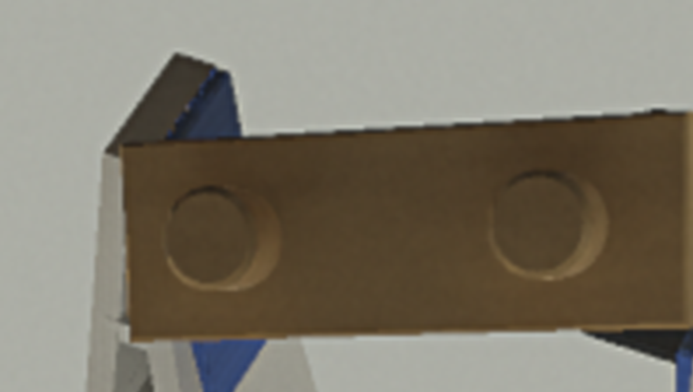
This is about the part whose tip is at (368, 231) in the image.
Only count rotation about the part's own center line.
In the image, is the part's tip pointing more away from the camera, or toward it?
Toward

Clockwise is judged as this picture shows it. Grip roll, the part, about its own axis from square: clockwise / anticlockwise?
Anticlockwise

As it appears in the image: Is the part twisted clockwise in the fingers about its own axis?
No

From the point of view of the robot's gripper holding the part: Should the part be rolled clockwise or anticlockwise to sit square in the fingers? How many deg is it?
Anticlockwise, 20 deg

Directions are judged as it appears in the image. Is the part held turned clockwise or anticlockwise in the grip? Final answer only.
Anticlockwise
